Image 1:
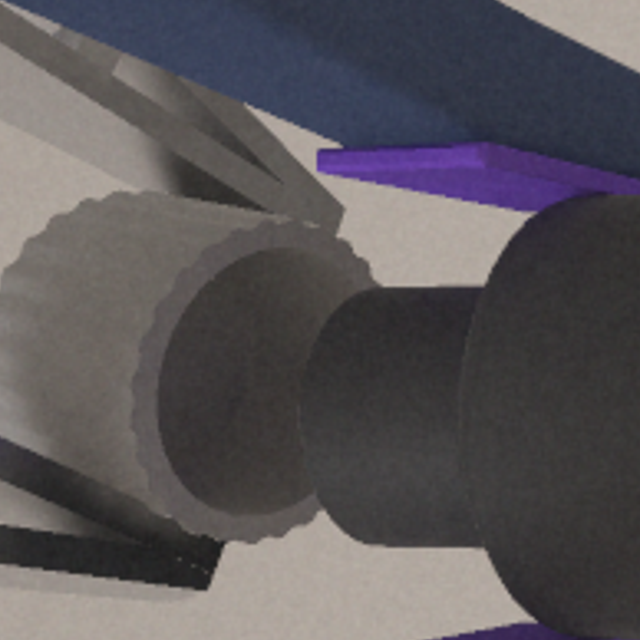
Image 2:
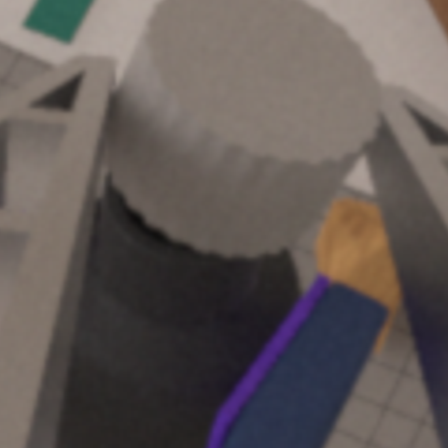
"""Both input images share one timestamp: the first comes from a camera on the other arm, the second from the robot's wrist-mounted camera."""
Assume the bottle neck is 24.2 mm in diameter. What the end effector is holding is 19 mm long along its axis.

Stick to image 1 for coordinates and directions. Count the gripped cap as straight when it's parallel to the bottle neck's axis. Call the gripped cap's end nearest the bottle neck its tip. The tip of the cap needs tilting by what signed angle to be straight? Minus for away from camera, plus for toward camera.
-7°
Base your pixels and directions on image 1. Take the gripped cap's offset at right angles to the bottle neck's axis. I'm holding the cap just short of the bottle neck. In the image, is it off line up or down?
up
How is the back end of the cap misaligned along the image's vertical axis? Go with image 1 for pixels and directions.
Tilted up
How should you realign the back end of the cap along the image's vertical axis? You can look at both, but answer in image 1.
Tilt it down
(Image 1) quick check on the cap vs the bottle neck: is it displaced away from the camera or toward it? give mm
toward the camera, 1.3 mm
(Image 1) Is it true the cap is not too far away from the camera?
Yes
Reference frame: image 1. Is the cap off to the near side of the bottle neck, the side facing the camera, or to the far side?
near
